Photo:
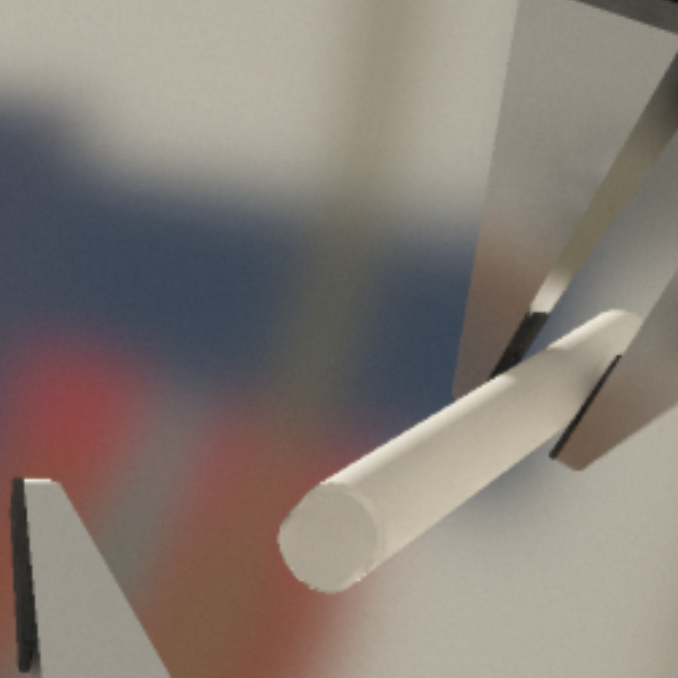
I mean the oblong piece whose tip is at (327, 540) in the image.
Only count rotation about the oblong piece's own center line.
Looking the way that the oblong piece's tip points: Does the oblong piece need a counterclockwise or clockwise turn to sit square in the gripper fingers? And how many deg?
13 degrees clockwise
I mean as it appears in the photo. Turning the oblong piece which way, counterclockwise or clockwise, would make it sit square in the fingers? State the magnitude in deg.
13 degrees counterclockwise
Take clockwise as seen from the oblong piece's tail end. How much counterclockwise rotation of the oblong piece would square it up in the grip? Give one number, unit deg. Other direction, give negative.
-13
